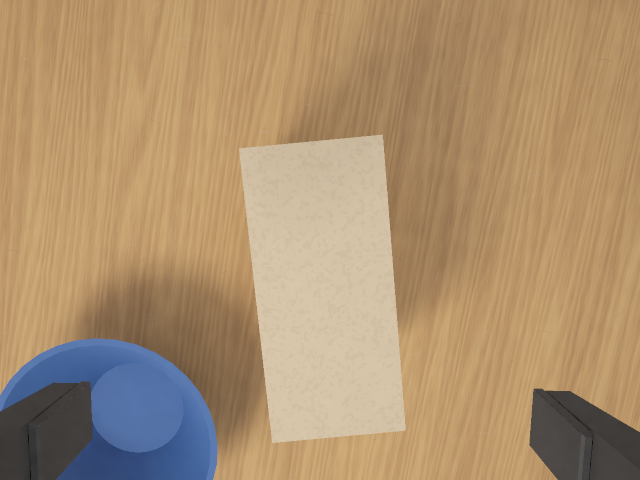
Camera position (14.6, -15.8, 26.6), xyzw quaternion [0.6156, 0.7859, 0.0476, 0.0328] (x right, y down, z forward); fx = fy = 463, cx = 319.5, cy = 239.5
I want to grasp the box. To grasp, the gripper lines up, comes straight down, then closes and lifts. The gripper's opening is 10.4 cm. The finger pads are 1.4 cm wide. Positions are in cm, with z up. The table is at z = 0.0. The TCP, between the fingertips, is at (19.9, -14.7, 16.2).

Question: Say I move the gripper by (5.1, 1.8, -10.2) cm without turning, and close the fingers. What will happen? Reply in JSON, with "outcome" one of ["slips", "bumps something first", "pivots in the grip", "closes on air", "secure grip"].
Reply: {"outcome": "slips"}

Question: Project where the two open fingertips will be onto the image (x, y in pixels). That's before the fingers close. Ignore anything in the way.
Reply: (214, 413) and (435, 416)

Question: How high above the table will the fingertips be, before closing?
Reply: 6.0 cm

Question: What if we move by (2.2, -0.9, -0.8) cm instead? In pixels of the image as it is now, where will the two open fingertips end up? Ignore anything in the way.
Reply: (56, 464) and (459, 470)
